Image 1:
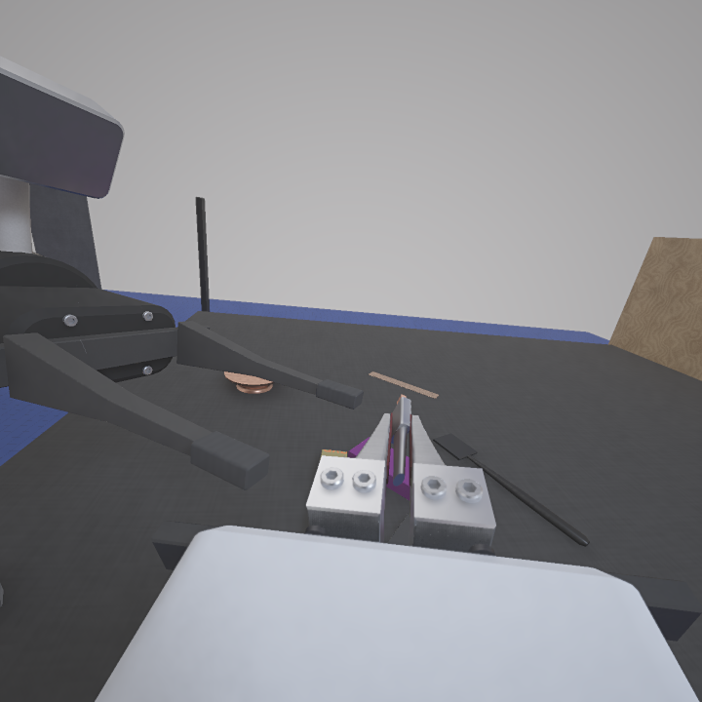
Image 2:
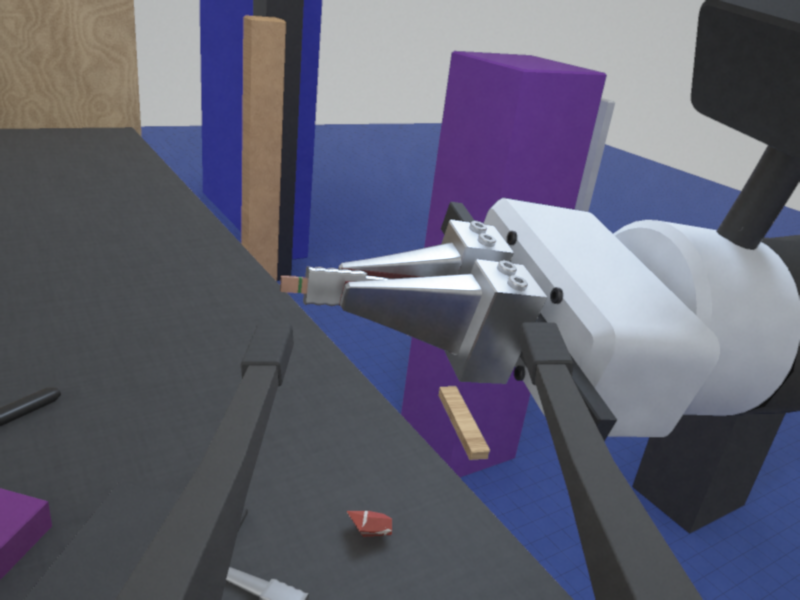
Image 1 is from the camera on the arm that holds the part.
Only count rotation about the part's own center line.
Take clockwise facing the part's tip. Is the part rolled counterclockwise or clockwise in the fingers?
Counterclockwise
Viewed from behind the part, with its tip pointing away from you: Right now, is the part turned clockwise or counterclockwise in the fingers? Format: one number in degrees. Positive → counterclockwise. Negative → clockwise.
-23
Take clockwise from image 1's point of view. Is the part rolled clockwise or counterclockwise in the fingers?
Clockwise
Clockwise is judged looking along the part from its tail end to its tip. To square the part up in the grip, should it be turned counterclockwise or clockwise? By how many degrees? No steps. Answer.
Counterclockwise, 23°
